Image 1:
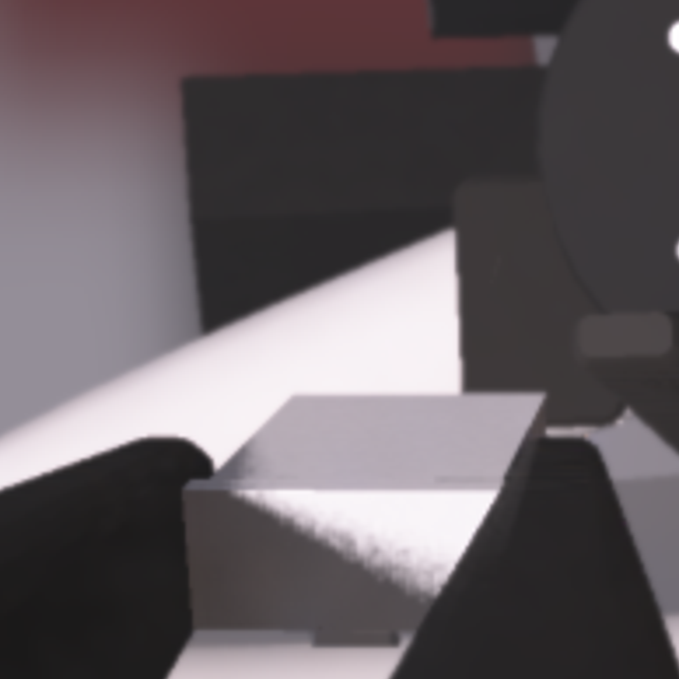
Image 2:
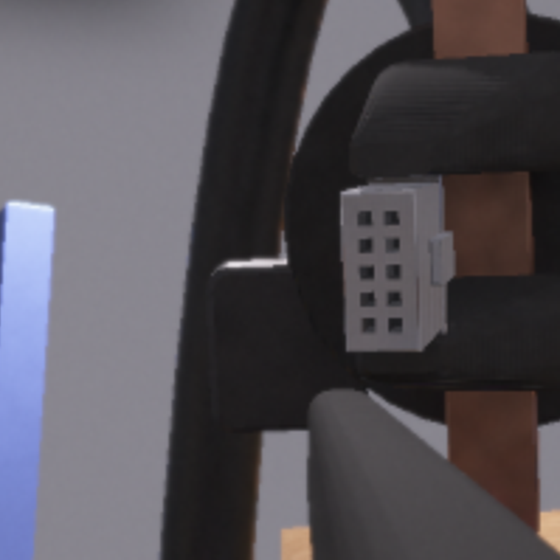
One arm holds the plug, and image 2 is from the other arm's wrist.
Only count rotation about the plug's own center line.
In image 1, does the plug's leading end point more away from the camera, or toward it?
Away
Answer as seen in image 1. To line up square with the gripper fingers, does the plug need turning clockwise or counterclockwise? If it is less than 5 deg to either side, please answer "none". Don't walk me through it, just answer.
none
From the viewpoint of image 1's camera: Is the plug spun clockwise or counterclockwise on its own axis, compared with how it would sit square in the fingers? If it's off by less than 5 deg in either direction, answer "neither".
neither
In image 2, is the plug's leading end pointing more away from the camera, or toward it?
Toward
